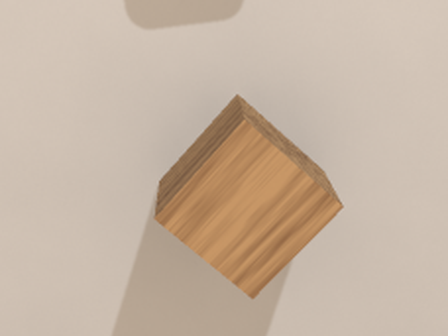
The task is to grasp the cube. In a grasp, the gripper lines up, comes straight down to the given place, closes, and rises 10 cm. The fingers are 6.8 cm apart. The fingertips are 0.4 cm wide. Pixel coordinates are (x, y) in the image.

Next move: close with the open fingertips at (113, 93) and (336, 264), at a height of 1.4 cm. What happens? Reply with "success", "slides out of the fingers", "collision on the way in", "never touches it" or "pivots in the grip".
success
